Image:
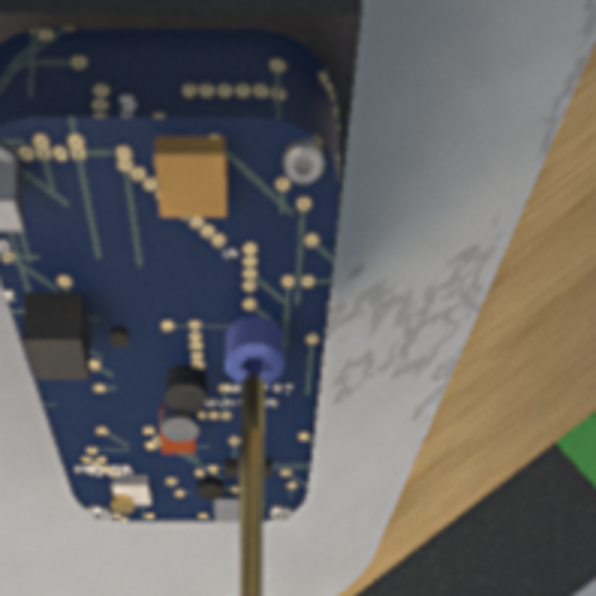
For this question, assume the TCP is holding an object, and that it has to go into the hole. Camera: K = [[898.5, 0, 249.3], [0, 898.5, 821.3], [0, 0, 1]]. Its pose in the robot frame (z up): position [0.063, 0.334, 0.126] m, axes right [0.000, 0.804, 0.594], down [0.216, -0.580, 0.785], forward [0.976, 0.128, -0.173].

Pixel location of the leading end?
(252, 380)
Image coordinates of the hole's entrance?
(254, 367)
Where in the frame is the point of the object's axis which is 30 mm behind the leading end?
(251, 550)
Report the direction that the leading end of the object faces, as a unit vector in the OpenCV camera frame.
[0.01, -0.99, 0.16]
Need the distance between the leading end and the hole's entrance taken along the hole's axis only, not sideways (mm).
2.8 mm
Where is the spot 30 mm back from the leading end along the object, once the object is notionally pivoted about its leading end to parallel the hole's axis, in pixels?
(252, 544)
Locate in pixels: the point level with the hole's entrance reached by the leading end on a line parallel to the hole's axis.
(252, 365)
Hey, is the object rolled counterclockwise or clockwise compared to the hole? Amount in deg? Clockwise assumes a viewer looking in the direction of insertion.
Unclear from this view: probably between 29° clockwise and 13° counterclockwise. A closer look or another angle would help.
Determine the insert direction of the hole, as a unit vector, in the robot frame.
[0.00, 0.59, -0.80]
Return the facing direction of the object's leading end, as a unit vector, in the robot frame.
[-0.06, 0.60, -0.80]
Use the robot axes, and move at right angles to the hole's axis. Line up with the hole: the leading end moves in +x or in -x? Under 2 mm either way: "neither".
neither
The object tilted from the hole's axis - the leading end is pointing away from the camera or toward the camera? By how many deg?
toward, 3°
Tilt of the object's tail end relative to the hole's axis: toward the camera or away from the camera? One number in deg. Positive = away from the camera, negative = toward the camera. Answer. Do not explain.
3
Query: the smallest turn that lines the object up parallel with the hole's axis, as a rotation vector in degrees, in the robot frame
[0, -3, -2]
